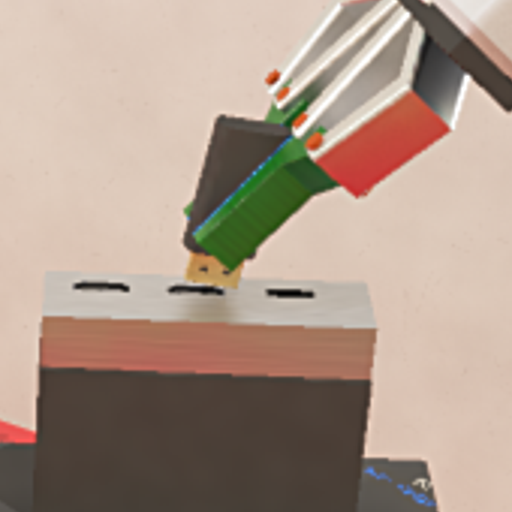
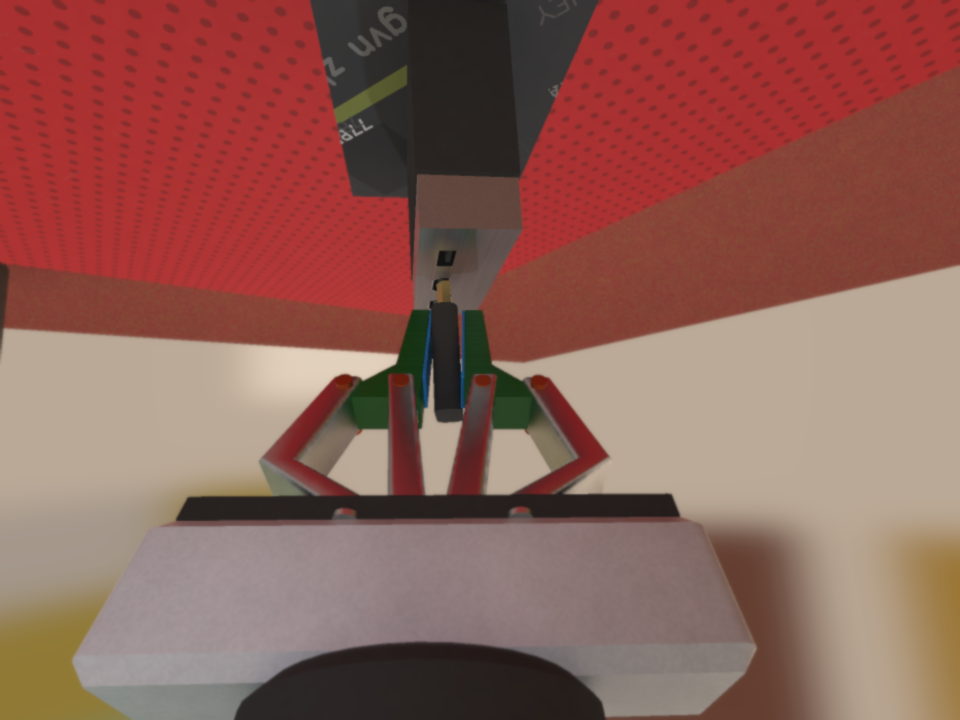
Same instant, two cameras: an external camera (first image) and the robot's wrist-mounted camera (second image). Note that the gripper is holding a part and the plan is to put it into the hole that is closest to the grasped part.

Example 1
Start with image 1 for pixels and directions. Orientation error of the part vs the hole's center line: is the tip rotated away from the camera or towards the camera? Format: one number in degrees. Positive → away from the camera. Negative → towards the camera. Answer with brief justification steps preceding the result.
Tip at [209, 281]
30 mm back along its center line: [239, 177]
If it were straight, that would be at [218, 176]
The difference has a component of 1.7 px away from the camera
At about 1.53 px/mm, that's 1.7 / 1.53 = 1.1 mm
Its tail end leans asin(1.1 / 30) = 2° that way, so its tip points towards the camera
=> -2
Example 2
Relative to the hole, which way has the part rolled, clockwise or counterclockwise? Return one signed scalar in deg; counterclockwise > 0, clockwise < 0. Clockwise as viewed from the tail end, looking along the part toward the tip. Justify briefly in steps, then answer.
Across its tip, its midline runs from [183, 277] to [235, 285]
Matched to the hole, that would run from [183, 276] to [235, 287]
So it's rolled about 7° counterclockwise
=> 7
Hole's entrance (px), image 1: [195, 290]
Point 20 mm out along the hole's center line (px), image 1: [201, 220]
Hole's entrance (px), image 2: [440, 285]
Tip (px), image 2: [444, 290]
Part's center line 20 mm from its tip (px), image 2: [446, 344]
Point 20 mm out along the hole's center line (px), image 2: [442, 340]
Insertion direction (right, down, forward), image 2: [-0.06, -0.99, 0.15]
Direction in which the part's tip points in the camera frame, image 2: [-0.07, -0.94, 0.33]
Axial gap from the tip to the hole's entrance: 3.0 mm
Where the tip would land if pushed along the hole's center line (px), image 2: [443, 281]
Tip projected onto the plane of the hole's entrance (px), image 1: [208, 292]
